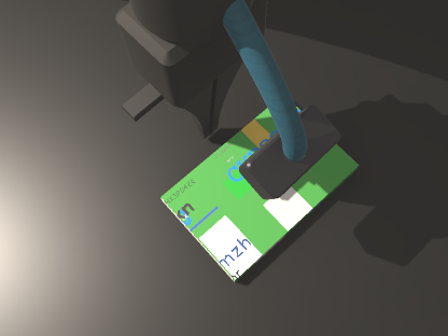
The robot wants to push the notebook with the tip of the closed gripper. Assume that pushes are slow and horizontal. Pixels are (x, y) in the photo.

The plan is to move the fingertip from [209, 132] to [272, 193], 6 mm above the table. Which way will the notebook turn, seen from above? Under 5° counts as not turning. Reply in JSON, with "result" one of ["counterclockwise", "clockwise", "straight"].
{"result": "straight"}
